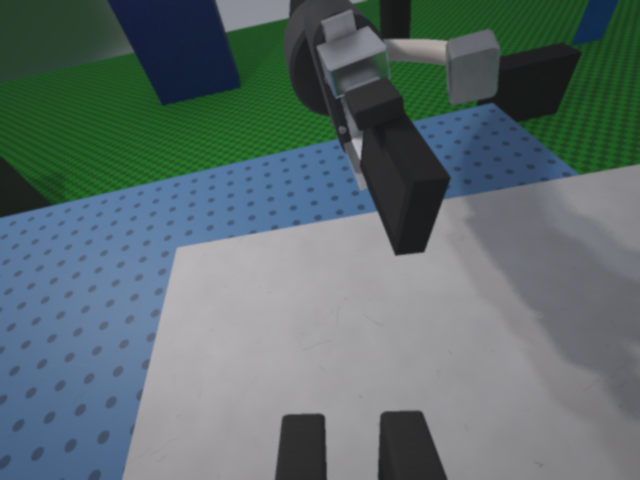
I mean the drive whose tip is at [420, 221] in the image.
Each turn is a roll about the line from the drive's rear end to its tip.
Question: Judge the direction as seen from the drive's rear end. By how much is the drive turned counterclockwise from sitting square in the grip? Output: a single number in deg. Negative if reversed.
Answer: 16.7
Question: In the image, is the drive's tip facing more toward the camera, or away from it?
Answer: Toward
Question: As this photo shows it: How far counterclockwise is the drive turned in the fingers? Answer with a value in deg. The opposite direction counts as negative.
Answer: -16.7
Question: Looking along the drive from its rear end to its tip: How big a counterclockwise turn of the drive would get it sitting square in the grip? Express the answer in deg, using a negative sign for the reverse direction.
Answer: -16.7
